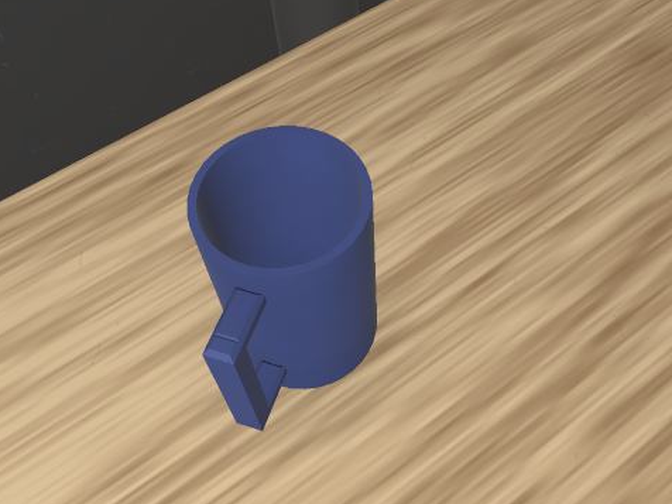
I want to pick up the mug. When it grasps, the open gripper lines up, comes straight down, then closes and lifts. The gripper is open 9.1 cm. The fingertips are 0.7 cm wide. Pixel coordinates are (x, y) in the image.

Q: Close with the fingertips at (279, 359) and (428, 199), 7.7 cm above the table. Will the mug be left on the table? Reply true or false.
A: true
